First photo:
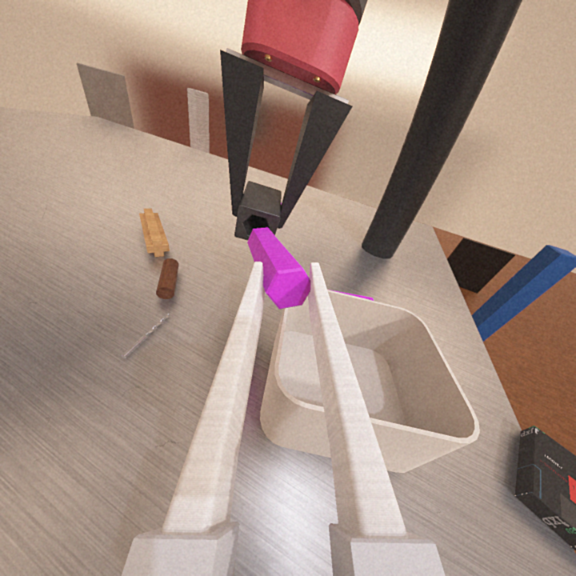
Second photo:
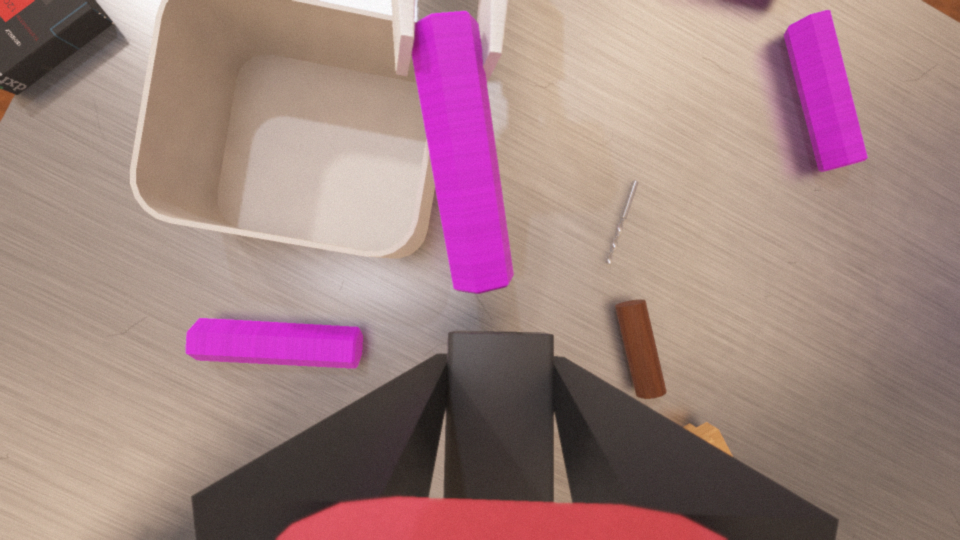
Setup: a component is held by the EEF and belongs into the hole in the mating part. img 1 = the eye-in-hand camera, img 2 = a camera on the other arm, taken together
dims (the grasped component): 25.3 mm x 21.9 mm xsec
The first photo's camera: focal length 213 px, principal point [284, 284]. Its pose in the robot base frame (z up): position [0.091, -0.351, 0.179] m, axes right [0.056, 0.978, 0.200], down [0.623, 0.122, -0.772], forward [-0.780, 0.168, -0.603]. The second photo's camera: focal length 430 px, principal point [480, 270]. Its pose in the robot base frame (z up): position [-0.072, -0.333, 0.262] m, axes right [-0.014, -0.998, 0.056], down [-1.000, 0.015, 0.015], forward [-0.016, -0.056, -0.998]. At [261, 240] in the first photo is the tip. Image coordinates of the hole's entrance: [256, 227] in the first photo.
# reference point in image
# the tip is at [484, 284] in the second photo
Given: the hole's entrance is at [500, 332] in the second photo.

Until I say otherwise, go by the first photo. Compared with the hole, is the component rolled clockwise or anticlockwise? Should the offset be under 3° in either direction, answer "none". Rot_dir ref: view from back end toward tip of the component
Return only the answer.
Anticlockwise
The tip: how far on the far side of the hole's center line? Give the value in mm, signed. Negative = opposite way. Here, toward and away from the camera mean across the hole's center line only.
0.4
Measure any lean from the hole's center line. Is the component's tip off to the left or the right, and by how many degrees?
The left, 10°
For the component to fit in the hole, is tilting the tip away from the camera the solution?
No
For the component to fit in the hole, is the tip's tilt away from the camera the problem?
Yes
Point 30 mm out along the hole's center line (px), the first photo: [252, 246]
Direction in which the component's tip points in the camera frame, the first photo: [-0.25, -0.44, 0.86]
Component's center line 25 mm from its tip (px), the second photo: [474, 222]
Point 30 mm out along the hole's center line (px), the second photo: [501, 256]
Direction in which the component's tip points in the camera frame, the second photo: [0.15, 0.95, 0.25]
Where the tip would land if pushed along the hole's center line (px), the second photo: [483, 331]
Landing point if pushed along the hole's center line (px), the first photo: [263, 229]
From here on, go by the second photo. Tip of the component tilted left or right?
Right
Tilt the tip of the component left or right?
Left
